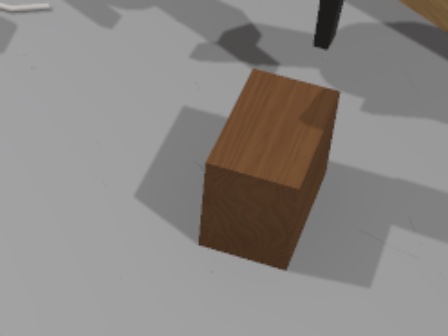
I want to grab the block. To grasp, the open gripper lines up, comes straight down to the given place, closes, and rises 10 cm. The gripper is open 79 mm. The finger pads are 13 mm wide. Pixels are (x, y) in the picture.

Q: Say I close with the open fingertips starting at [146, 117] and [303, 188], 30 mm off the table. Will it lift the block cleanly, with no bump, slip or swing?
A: No
